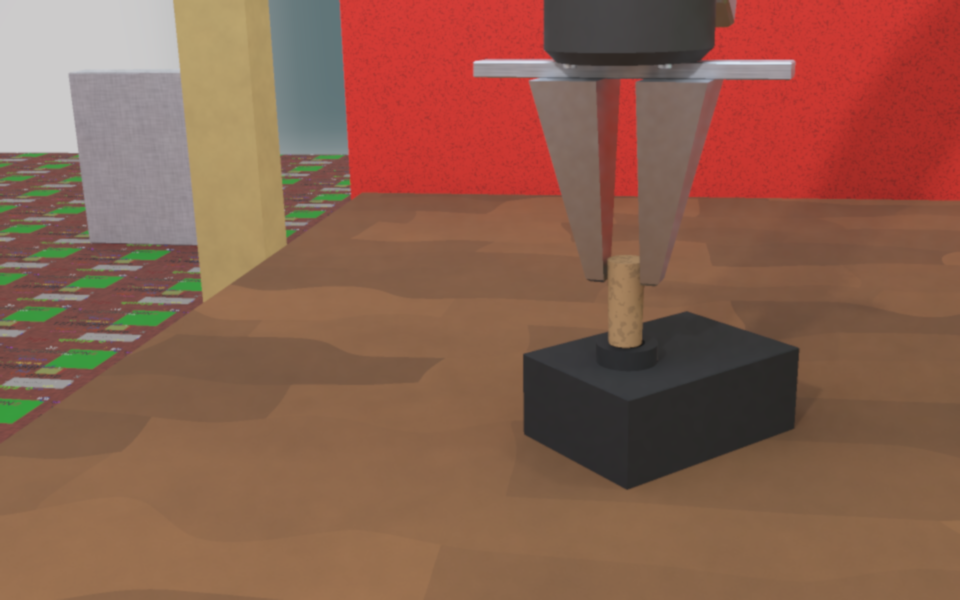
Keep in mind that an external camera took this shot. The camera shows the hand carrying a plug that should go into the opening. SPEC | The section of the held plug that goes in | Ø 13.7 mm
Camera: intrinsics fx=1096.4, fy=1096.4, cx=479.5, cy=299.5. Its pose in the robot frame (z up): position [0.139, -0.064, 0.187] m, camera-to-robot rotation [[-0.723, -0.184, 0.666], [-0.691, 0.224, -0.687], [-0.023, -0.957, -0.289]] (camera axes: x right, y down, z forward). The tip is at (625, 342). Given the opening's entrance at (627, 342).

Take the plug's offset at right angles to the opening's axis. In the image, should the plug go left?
No

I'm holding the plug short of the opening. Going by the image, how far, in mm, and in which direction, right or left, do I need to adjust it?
0.7 mm, right

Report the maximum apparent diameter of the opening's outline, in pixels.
36

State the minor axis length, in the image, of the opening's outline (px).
12

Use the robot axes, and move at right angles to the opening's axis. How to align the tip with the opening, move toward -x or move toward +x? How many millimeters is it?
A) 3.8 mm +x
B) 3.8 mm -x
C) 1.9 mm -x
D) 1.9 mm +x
D

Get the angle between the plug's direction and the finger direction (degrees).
0

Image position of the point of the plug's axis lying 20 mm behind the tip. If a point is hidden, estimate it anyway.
(625, 293)

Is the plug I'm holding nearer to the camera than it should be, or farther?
It's nearer than it should be.

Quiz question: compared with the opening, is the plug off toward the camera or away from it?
Toward it

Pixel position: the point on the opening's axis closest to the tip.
(627, 338)

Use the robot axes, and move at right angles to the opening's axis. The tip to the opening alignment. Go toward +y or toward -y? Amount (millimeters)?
3.8 mm -y

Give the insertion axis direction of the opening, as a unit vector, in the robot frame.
[0.00, 0.00, -1.00]

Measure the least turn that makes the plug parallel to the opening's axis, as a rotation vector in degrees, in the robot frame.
[-1, -1, 0]

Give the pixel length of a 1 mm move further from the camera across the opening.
0.8

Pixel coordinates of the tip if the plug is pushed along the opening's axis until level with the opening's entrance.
(625, 345)

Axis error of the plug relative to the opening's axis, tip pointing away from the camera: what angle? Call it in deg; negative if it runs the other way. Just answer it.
-1

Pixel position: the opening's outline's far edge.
(627, 336)

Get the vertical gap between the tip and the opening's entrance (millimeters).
1.4

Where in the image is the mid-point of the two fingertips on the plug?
(624, 281)

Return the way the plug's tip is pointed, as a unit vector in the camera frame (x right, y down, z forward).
[0.02, 0.96, 0.27]
